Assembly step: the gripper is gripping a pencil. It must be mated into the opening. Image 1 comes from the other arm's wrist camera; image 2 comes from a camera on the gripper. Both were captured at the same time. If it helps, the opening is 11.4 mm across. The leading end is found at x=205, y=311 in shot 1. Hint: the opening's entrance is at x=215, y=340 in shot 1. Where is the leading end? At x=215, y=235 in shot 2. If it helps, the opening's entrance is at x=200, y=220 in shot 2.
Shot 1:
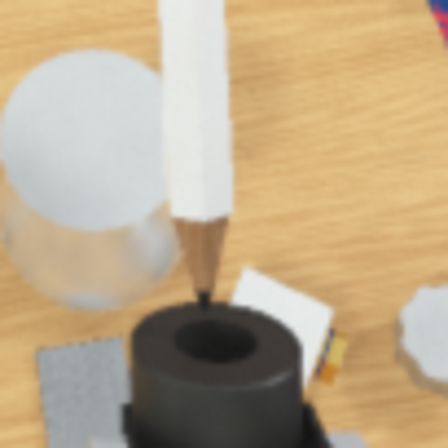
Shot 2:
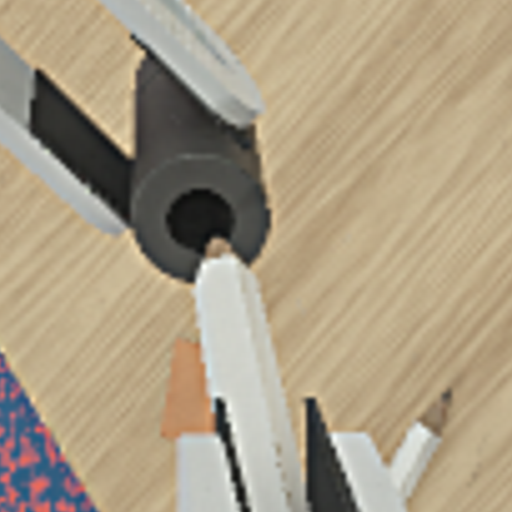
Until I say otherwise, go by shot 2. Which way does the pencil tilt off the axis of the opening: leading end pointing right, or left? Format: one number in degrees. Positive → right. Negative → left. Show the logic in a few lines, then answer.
Leading end at x=215, y=235
50 mm back along its center line: x=254, y=438
If it were straight, that would be at x=235, y=439
The difference has a component of 19.8 px right
At about 7.95 px/mm, that's 19.8 / 7.95 = 2.5 mm
Its tail end leans asin(2.5 / 50) = 3° that way, so its leading end points left
Final answer: -3
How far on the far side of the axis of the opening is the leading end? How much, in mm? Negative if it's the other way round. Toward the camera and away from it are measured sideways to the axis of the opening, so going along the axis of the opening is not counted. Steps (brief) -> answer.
Shot 2: leading end at x=215, y=235, opening at x=200, y=220
Shot 1: leading end at x=205, y=311, opening at x=215, y=340
Let g be the gap along the axis, d the offset away from shot 2's camera, and s the offset to the right in shot 2
s ≈ 2.2 mm
In shot 2 it looks 2.4 mm out along the axis: 0.47 g + 0.88 d - 0.01 s = 2.4
In shot 1 it looks 3.6 mm out along the axis: 0.89 g + 0.39 d + 0.23 s = 3.6
Solving: g = 3.0 mm, d = 1.2 mm
Final answer: 1.2
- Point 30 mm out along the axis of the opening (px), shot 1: x=214, y=119
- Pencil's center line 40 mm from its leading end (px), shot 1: x=190, y=17
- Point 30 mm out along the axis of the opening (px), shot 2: x=208, y=326
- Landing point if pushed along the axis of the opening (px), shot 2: x=214, y=226
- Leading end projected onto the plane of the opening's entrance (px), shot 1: x=205, y=332
